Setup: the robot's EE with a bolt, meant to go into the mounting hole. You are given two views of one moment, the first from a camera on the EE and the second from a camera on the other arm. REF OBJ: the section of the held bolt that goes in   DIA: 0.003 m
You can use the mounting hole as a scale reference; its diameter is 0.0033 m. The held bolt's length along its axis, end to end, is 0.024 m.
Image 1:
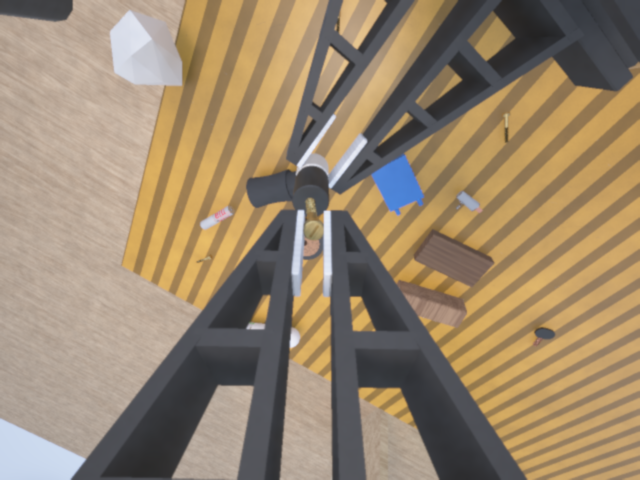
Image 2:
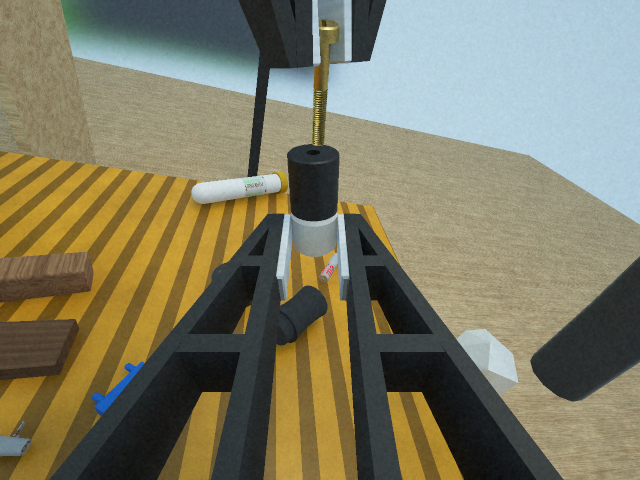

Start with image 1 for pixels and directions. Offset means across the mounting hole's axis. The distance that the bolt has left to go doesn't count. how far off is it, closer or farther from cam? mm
closer, 2 mm
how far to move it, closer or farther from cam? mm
farther, 2 mm
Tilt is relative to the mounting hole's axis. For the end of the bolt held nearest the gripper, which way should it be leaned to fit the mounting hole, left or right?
left
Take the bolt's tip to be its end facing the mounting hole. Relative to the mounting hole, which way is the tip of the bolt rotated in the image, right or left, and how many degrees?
Left, 4 degrees
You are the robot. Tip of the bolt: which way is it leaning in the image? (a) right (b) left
b
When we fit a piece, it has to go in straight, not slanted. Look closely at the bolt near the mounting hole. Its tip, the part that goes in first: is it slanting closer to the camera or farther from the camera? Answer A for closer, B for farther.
B
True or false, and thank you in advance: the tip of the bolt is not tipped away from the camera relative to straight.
False
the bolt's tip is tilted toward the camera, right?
no
